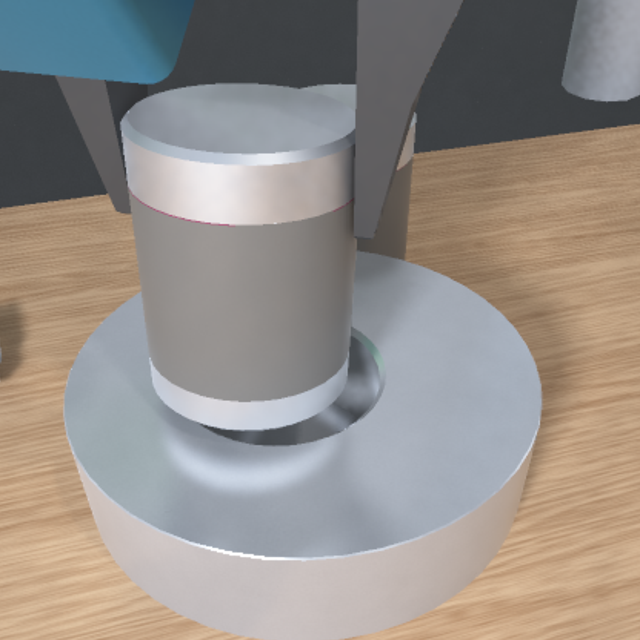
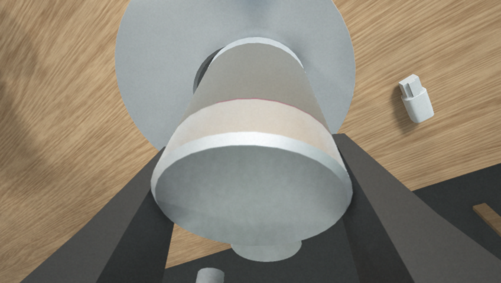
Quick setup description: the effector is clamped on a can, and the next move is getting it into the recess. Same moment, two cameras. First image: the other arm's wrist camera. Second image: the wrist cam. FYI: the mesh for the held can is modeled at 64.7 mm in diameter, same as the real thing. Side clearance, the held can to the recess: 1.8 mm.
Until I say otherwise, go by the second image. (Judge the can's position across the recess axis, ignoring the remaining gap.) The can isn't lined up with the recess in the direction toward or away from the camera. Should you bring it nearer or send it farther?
Farther
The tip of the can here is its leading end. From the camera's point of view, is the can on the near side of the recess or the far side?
The near side.
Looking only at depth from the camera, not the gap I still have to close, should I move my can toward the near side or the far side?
Toward the far side.
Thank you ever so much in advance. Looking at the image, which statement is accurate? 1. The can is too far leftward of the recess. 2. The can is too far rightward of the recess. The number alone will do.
2
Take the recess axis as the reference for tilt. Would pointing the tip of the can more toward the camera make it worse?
Yes
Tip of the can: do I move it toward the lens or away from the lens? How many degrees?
Away from the lens, 5.5°
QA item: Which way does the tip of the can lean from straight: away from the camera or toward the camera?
The tip leans 5.5° toward the camera.
